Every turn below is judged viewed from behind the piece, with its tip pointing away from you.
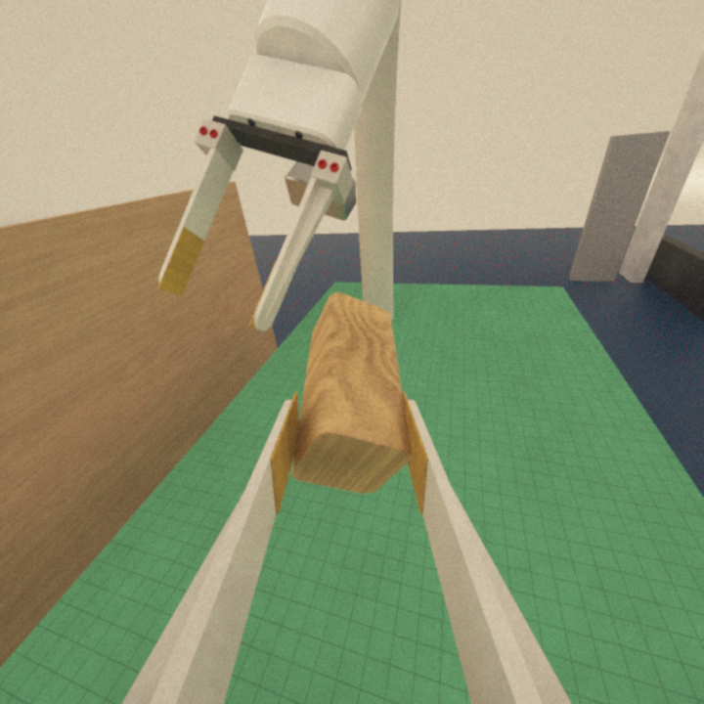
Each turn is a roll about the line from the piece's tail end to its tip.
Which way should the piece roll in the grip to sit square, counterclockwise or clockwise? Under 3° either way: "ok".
counterclockwise
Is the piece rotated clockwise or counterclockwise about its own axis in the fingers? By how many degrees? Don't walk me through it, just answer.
clockwise, 24°
